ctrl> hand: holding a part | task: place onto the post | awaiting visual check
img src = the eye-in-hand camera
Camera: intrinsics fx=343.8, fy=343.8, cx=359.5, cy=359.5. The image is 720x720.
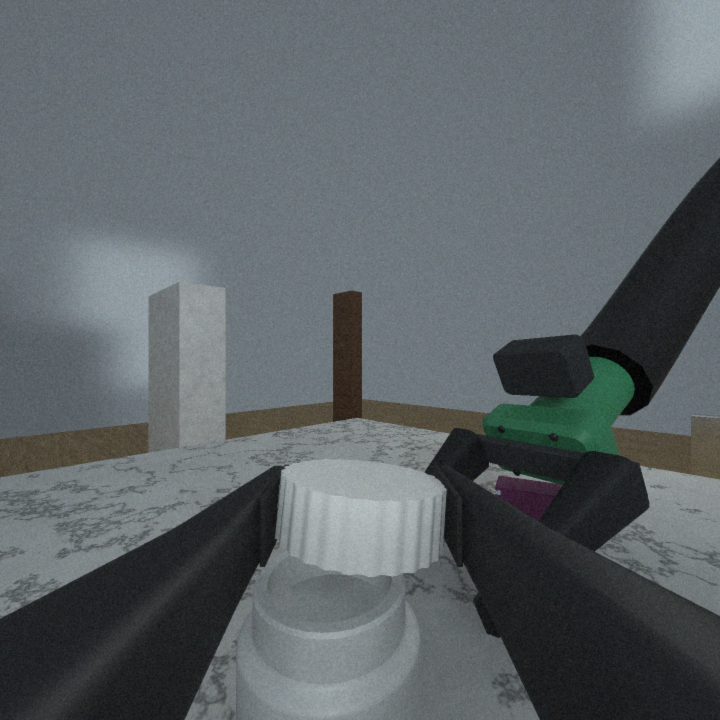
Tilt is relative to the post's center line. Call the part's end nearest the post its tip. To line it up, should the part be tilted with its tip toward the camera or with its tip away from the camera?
Tilt it 5.7° with its tip away from the camera.
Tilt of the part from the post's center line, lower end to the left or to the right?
Left
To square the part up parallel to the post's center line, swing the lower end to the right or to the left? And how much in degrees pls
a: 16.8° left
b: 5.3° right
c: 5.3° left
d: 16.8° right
b
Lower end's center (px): (358, 533)
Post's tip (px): (330, 576)
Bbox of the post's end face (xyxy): [256, 539, 402, 632]
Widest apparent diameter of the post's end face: 146 px
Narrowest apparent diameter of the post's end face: 93 px
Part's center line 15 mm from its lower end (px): (362, 482)
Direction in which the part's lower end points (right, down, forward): [-0.09, 0.99, -0.10]
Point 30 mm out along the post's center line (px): (330, 478)
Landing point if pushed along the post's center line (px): (358, 577)
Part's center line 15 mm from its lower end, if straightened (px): (358, 484)
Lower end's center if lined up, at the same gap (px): (330, 532)
